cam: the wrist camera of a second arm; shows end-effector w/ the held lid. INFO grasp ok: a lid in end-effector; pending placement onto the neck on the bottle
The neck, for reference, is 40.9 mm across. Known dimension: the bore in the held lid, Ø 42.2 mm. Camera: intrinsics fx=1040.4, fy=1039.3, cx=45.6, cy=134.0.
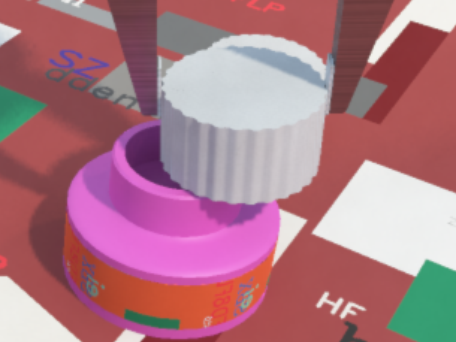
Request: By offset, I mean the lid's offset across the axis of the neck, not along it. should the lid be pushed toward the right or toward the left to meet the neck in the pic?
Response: toward the left

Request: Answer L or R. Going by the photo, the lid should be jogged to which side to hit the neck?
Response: L

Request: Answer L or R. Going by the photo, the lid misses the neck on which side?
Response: R

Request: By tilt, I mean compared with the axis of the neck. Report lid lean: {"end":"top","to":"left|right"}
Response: {"end":"top","to":"left"}

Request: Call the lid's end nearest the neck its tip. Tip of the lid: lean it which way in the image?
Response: Left

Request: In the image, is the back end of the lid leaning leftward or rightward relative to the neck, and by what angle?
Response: Leftward, 5.2°
